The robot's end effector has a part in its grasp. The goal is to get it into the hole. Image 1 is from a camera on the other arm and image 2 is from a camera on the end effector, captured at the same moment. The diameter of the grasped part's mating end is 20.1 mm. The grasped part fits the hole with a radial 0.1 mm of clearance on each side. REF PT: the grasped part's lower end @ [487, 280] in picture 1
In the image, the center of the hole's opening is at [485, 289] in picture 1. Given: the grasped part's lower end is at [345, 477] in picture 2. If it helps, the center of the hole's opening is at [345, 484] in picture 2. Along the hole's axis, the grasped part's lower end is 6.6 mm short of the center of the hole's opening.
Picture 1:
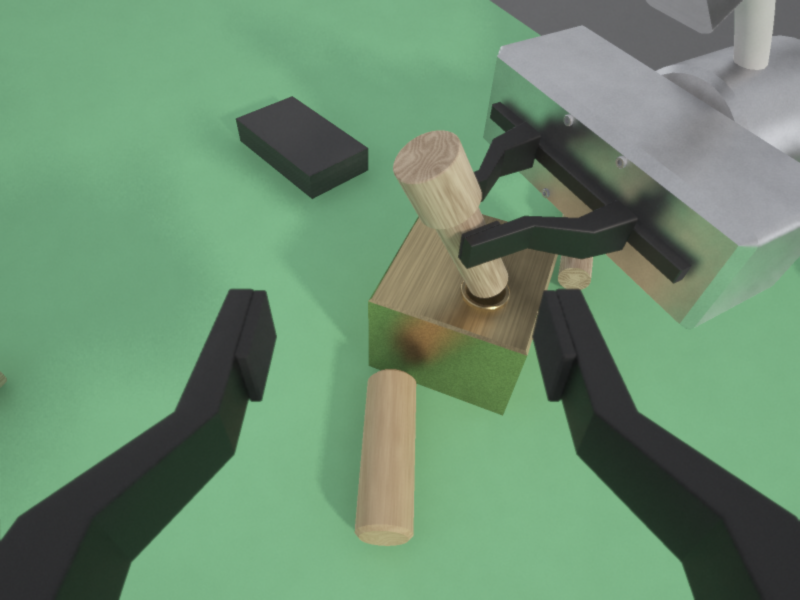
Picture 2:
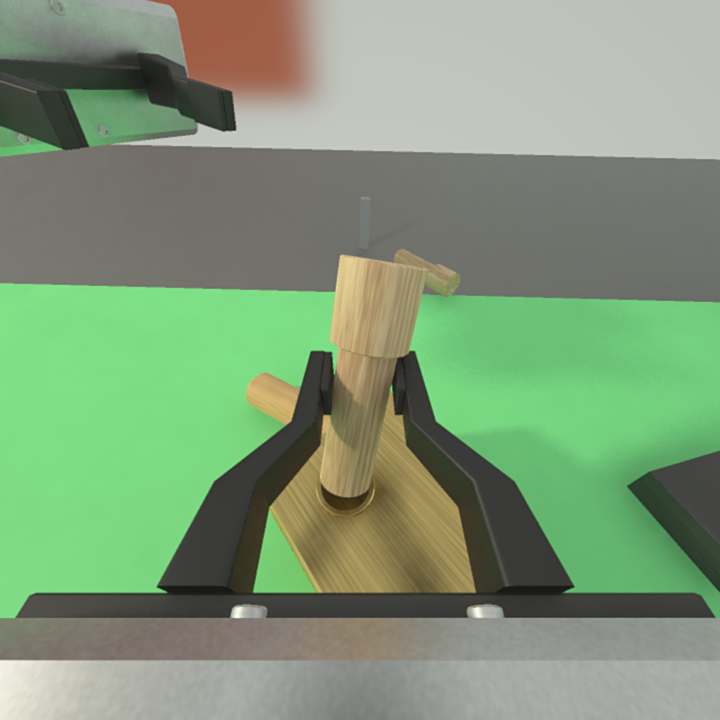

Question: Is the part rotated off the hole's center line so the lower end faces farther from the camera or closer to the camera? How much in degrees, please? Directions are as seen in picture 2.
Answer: Closer, 25°
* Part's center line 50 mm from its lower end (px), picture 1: [454, 213]
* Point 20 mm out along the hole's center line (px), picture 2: [344, 461]
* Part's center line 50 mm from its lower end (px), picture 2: [366, 360]
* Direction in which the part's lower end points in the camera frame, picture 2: [-0.16, 0.93, 0.33]
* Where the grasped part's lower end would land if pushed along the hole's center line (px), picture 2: [345, 484]
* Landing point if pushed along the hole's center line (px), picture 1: [485, 289]
